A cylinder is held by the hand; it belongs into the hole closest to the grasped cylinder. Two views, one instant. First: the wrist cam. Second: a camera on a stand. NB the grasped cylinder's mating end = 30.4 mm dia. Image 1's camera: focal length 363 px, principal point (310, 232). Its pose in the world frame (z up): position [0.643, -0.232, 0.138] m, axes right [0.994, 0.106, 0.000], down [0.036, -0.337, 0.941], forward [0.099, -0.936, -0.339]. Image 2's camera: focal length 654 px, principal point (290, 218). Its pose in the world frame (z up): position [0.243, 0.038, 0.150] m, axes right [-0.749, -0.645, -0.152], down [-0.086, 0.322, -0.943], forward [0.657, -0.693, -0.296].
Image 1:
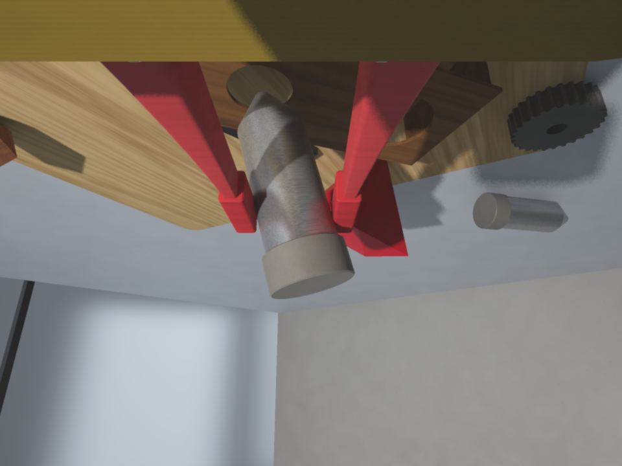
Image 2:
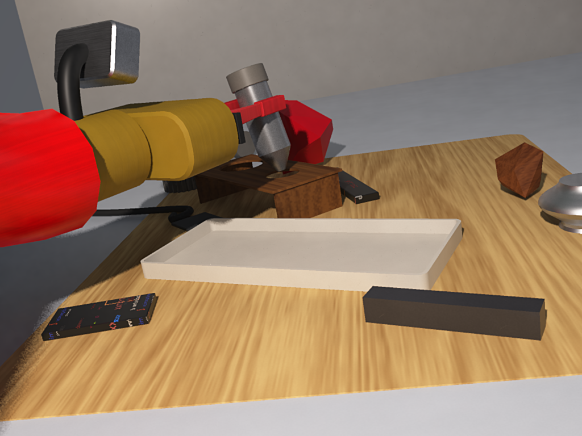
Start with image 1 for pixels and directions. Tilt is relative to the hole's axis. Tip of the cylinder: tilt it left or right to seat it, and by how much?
Right by 14.7°
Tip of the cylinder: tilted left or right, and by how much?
Left by 14.7°
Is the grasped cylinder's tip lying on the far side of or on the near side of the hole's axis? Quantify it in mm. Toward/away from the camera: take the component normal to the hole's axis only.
1.4 mm to the far side
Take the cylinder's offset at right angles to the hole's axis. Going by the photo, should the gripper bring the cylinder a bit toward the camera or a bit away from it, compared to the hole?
A bit toward the camera, 1.4 mm.
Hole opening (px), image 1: (260, 90)
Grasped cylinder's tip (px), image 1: (262, 97)
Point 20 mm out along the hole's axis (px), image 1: (257, 126)
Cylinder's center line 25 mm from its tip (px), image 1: (274, 141)
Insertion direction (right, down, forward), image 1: [0.00, -0.94, 0.34]
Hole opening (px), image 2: (282, 173)
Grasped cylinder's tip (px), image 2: (281, 170)
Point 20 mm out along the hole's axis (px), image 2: (278, 151)
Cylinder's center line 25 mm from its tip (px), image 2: (272, 143)
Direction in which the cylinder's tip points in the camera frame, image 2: [0.35, 0.93, 0.13]
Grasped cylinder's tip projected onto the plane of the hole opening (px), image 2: (282, 172)
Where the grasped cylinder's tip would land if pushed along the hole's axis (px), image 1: (262, 93)
